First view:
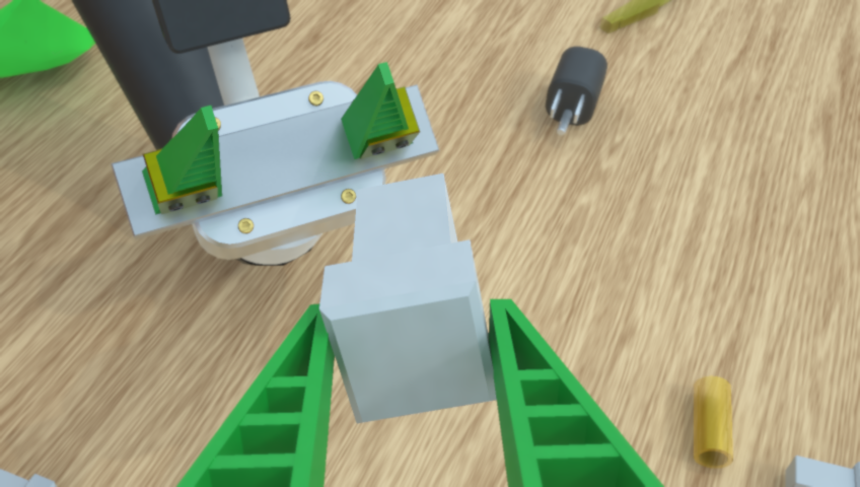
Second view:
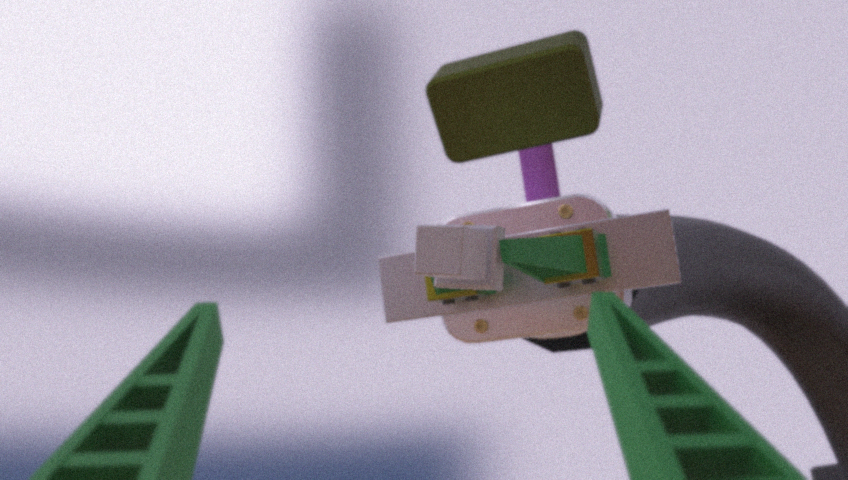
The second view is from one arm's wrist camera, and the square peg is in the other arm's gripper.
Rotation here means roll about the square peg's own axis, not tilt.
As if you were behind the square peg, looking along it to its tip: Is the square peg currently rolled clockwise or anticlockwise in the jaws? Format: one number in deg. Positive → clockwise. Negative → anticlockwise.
-10.4

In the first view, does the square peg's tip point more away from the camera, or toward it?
Away

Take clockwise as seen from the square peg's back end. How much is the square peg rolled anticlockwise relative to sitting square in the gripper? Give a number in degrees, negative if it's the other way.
10.4

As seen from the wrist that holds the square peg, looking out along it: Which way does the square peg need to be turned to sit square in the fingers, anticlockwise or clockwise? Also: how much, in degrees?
Clockwise, 10.4°

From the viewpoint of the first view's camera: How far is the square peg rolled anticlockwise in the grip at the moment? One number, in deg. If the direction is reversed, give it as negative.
10.4
